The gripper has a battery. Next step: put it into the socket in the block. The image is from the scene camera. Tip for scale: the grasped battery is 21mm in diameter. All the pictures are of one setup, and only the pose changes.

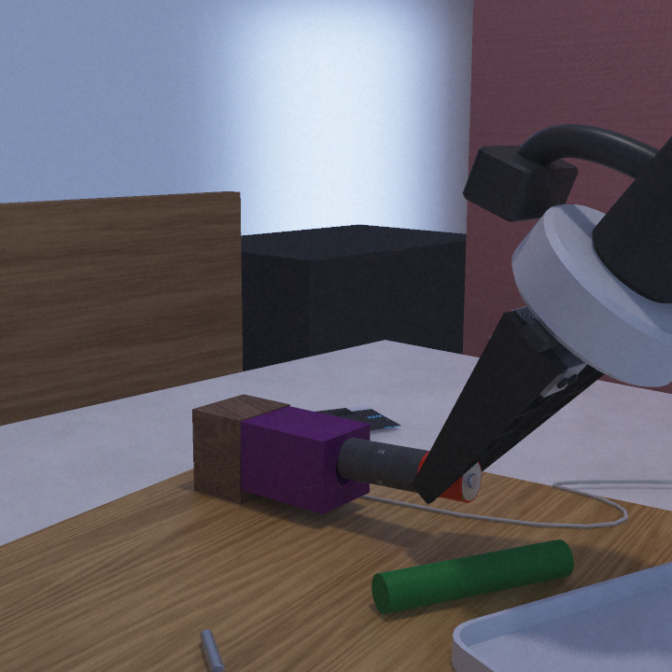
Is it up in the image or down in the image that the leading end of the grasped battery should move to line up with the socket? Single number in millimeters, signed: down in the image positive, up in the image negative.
2.7
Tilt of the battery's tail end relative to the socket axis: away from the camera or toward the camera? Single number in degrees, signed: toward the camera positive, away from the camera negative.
-1.0

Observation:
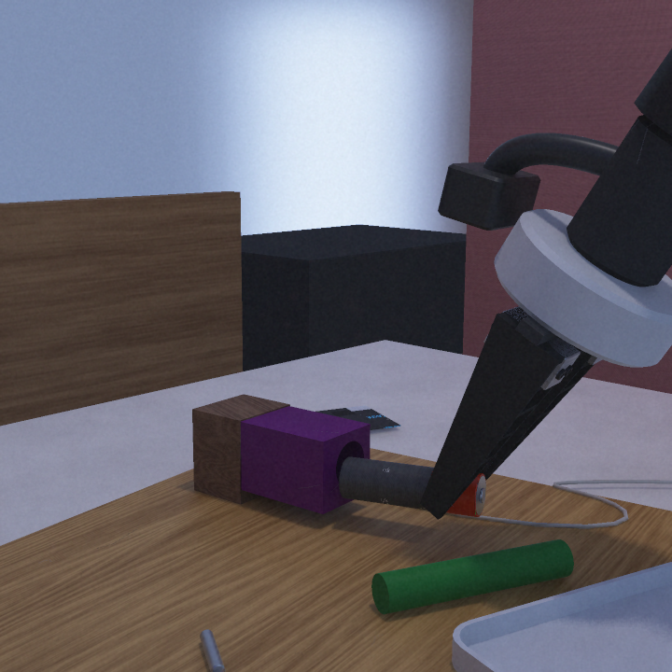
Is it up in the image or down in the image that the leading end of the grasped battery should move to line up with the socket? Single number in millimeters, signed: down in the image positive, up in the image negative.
-7.1
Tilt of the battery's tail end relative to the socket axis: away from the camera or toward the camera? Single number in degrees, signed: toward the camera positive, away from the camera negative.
-13.2

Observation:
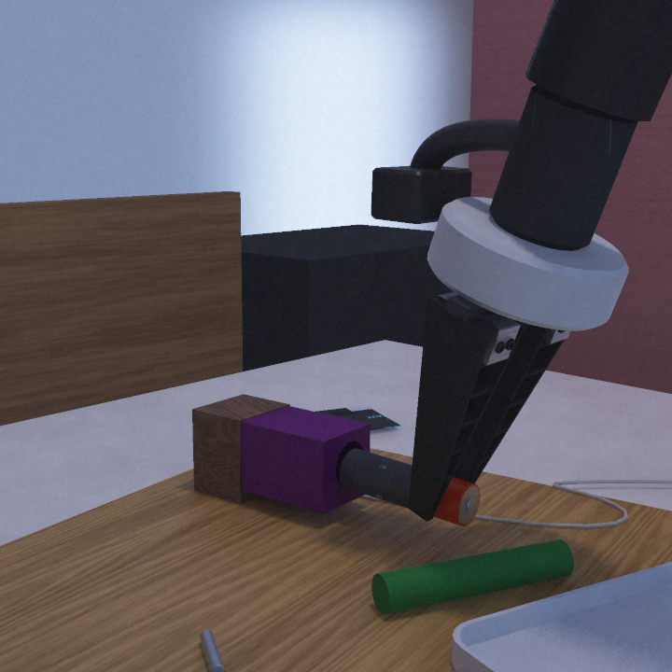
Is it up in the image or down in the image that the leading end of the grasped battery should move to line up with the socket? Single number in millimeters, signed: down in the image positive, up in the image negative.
-1.9
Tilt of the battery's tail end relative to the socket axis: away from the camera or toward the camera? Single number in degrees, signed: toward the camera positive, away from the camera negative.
-1.2
